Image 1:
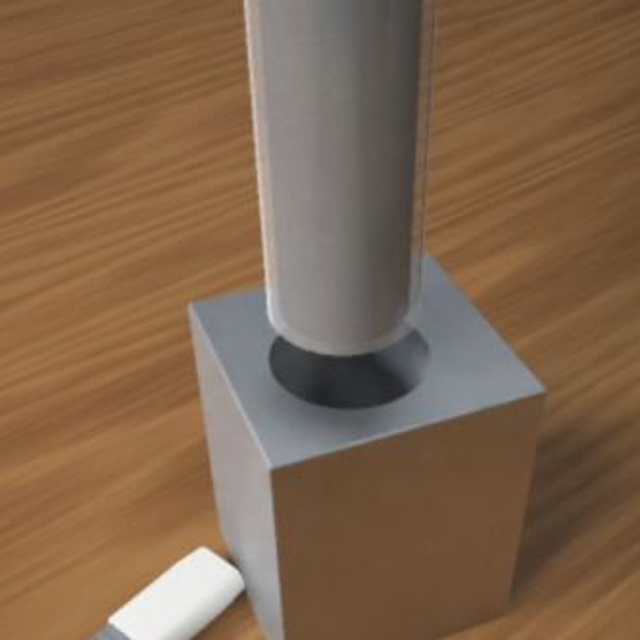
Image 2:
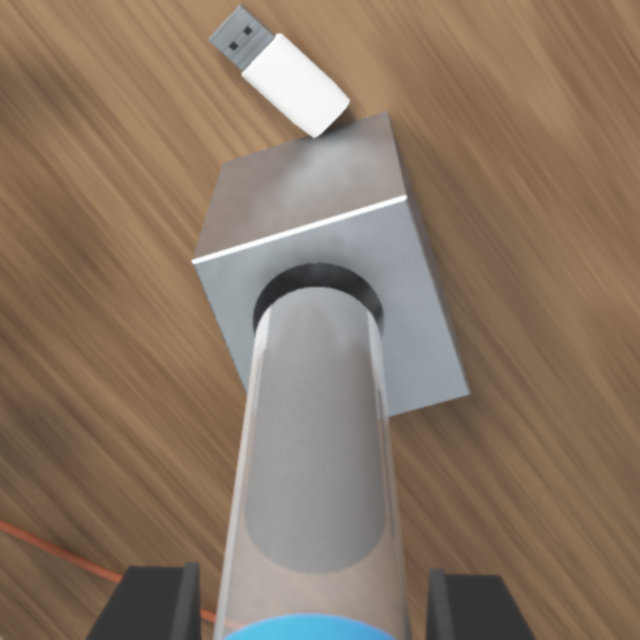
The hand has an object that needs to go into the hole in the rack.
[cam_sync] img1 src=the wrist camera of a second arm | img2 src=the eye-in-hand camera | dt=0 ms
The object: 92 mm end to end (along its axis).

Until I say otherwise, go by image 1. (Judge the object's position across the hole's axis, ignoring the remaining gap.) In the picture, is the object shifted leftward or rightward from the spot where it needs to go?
It's shifted leftward.
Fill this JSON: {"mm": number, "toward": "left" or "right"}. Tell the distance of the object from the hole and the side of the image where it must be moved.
{"mm": 1, "toward": "right"}
